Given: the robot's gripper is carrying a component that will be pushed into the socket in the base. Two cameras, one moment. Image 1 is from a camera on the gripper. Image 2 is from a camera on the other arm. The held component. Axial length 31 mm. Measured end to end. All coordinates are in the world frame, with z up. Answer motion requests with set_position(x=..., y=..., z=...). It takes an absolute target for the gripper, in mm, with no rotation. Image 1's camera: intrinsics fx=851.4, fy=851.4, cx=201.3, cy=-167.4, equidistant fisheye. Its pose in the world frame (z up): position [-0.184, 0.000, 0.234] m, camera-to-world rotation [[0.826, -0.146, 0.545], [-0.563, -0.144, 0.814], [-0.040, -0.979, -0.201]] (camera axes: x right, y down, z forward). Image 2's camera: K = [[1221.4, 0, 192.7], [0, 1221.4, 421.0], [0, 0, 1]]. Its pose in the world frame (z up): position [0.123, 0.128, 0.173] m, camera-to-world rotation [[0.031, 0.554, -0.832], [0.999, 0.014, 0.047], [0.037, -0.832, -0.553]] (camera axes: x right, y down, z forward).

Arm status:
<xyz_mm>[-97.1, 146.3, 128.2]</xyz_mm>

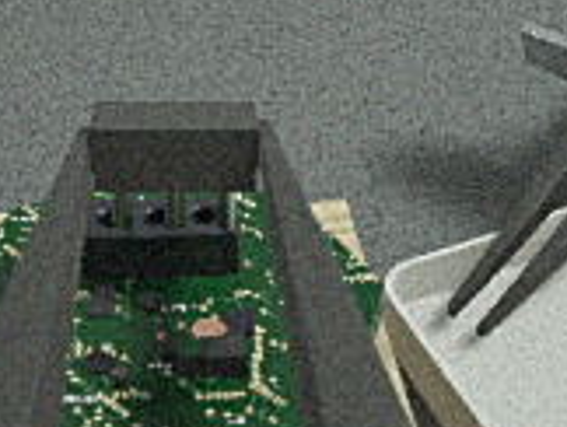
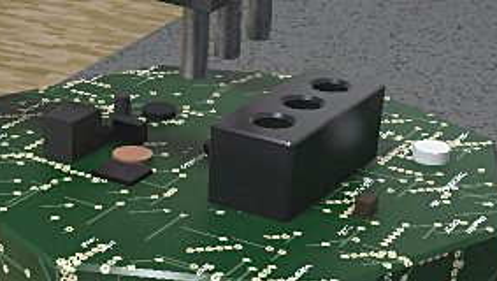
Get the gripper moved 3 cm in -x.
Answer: set_position(x=-127.1, y=146.3, z=128.2)
